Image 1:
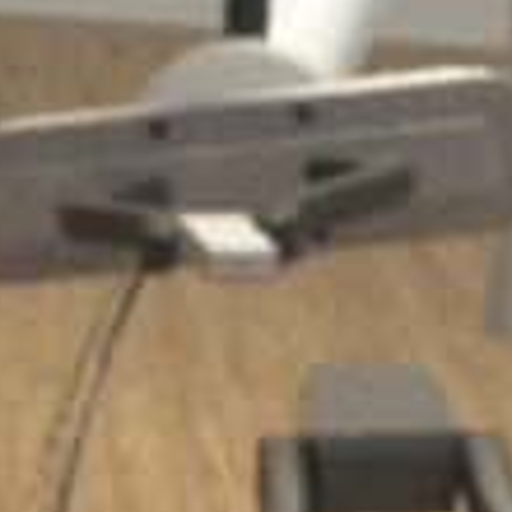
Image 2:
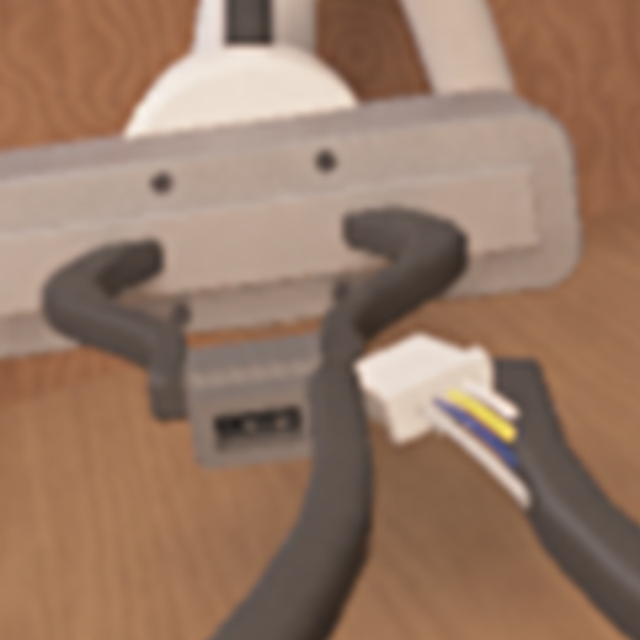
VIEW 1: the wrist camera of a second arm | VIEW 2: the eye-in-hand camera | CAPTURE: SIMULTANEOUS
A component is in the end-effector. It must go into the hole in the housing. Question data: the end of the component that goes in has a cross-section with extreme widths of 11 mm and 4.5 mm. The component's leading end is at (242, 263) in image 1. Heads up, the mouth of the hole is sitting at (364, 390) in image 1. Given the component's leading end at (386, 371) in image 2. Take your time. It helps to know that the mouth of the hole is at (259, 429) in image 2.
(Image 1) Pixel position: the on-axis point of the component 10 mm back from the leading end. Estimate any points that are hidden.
(218, 240)
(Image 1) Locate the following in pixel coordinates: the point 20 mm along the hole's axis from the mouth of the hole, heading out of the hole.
(351, 326)
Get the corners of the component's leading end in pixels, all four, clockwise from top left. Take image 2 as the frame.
(338, 372), (421, 334), (432, 370), (350, 408)
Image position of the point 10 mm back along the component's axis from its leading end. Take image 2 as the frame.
(425, 389)
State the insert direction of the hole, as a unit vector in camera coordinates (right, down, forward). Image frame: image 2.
[0.02, -0.09, 1.00]
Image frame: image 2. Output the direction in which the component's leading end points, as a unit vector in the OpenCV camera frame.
[-0.33, -0.03, 0.94]
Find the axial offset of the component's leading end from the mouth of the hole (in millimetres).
20.4 mm
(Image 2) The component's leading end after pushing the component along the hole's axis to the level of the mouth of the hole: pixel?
(372, 329)
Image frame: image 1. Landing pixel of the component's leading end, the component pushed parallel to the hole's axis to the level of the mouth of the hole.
(244, 322)
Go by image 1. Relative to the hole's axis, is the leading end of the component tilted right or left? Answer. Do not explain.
right
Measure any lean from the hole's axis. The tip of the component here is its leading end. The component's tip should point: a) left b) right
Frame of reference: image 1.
a
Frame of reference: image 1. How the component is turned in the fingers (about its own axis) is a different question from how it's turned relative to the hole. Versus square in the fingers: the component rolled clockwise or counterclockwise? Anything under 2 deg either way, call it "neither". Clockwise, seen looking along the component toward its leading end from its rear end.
counterclockwise
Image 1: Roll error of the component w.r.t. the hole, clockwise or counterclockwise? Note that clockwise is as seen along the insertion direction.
counterclockwise
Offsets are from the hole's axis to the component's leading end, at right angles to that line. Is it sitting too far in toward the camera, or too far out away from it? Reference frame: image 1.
Too far in toward the camera
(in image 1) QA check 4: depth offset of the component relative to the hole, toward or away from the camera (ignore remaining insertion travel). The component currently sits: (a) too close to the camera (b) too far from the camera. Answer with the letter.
a
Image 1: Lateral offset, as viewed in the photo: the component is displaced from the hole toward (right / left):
Left
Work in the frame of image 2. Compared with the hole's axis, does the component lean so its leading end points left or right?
left
